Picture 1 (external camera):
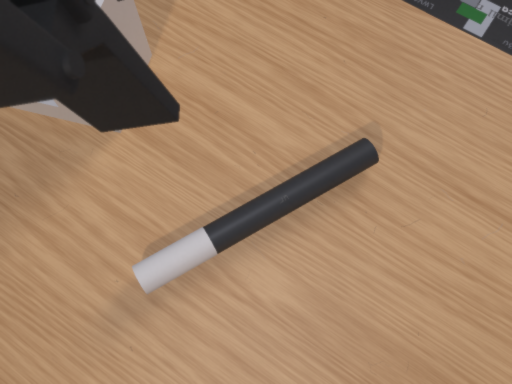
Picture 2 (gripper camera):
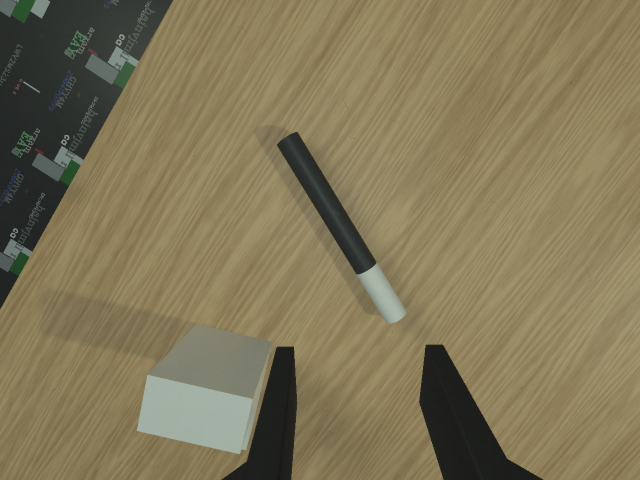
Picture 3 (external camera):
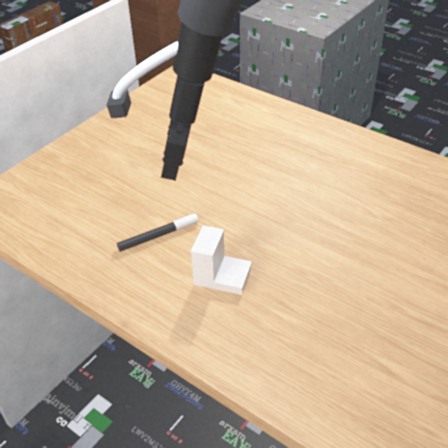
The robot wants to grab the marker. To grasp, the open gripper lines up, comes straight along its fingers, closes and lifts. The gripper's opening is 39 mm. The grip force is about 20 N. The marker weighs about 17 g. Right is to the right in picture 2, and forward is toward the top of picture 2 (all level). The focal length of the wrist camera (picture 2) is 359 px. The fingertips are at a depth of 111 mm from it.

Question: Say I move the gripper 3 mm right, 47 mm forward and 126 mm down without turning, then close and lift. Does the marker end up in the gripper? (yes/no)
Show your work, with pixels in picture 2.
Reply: Open fingertips: (314, 208) and (375, 207)
Their height above the table: 16 mm
Way in: clear.
The fingers overlap it by 3 mm from their tips.
They meet a corner or a slope.
That's too steep for friction to hold.
Answer: no

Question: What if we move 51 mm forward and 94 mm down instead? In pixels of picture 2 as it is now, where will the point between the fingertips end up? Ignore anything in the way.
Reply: (343, 201)
